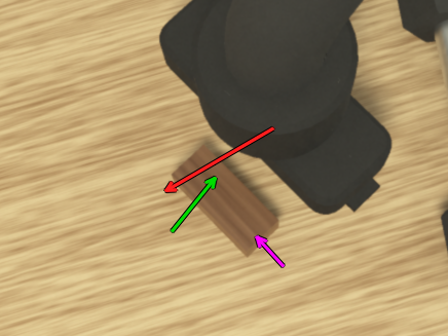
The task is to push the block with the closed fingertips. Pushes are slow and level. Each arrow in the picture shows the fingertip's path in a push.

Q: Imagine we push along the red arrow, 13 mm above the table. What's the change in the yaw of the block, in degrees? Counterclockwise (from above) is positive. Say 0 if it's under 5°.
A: 56

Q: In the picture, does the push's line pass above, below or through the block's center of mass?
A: Above it

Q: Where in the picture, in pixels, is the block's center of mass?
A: (225, 201)

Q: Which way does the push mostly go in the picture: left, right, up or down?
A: left
